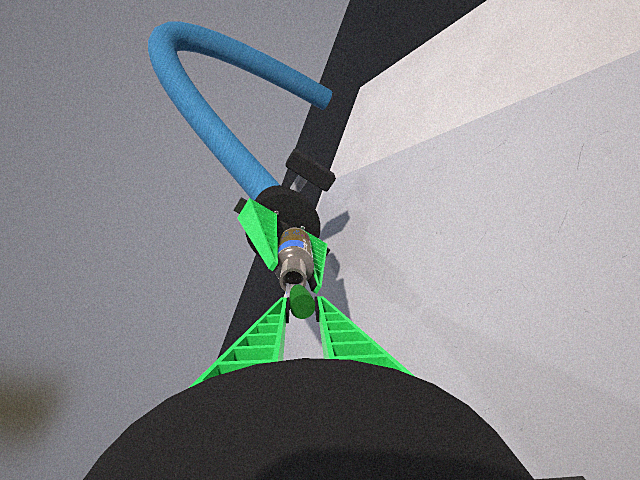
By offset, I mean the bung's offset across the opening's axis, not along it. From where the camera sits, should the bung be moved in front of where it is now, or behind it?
in front
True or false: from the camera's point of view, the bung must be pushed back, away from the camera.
False
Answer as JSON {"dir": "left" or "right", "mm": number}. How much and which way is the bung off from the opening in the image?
{"dir": "right", "mm": 3.5}
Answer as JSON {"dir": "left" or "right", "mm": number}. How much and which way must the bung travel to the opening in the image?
{"dir": "left", "mm": 3.5}
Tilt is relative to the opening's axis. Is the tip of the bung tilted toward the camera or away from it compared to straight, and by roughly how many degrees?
Away from the camera, 4°
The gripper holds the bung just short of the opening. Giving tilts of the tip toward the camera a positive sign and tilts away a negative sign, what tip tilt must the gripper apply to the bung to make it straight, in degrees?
+4°
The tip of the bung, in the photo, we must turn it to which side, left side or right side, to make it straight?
right
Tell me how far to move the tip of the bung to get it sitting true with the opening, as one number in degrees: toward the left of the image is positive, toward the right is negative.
-6°
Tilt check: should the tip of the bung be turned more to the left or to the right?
right
